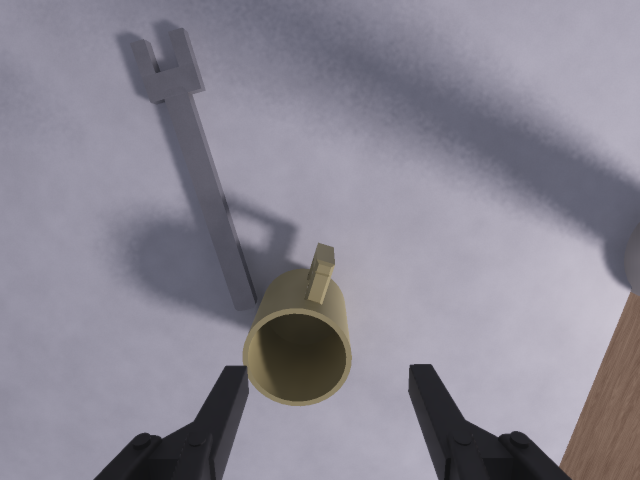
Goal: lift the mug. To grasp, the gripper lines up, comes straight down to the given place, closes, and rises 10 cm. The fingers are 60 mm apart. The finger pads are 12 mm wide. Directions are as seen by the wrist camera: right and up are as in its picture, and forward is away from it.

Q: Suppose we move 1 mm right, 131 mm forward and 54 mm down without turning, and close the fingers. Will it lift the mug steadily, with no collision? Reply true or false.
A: false

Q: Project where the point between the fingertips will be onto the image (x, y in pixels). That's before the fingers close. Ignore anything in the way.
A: (325, 385)

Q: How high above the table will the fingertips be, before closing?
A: 46 mm

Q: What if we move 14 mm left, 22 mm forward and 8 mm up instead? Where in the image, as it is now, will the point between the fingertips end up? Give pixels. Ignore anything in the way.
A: (293, 342)

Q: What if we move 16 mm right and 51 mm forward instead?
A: (357, 341)
